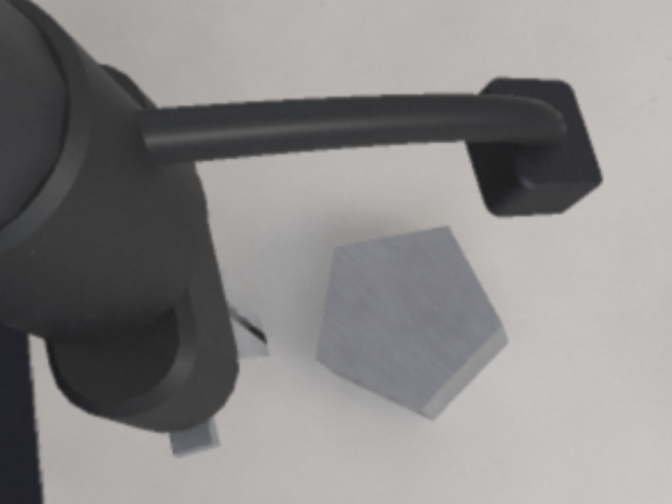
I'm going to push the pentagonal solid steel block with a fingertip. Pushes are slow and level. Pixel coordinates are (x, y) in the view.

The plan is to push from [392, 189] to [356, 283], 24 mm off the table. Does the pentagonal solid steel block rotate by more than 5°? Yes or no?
Yes
